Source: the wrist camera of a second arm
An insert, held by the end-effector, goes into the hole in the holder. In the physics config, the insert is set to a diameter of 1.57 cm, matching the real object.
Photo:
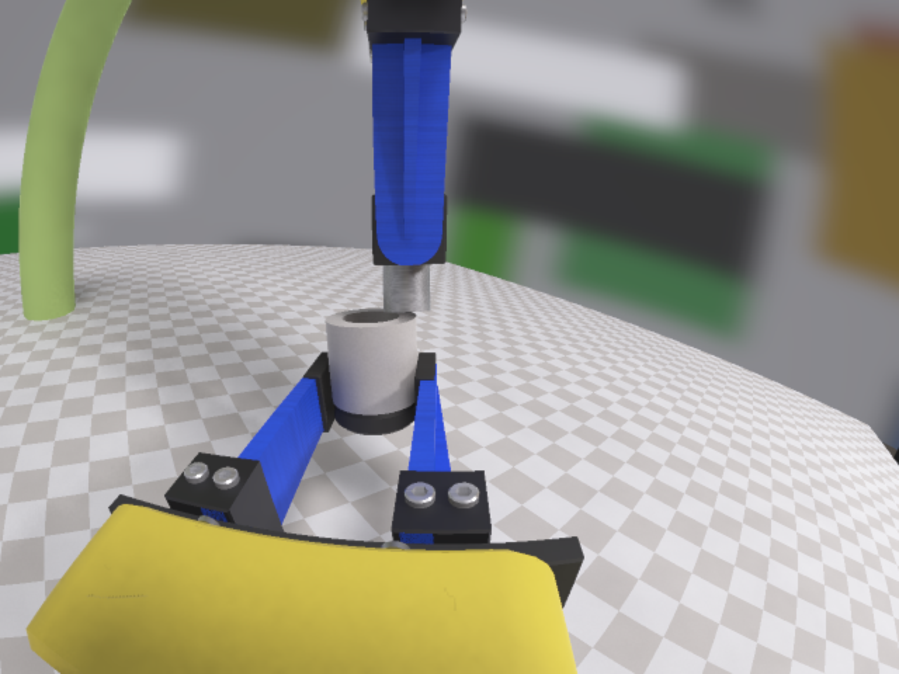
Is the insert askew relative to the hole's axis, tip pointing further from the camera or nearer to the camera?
Nearer
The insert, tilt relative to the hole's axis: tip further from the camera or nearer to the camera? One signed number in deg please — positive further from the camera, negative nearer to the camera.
-9
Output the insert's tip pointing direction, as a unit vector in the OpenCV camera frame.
[0.02, 0.99, 0.10]
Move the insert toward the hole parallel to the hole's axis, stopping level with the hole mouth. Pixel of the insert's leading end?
(407, 315)
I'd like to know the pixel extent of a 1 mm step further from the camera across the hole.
0.6
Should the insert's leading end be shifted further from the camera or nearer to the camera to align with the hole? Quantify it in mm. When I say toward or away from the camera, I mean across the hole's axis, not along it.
Hard to tell from this view: somewhere between 2.0 mm nearer and 8.0 mm further. A closer look or another angle would help.
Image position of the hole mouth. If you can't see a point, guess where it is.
(370, 316)
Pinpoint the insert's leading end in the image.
(407, 311)
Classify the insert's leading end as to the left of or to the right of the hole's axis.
Right
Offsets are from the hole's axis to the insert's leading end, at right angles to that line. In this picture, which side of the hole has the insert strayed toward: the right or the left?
It has strayed toward the right.
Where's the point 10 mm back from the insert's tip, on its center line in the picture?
(406, 281)
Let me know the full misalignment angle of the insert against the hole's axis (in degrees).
9
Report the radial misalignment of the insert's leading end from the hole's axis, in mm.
12.2
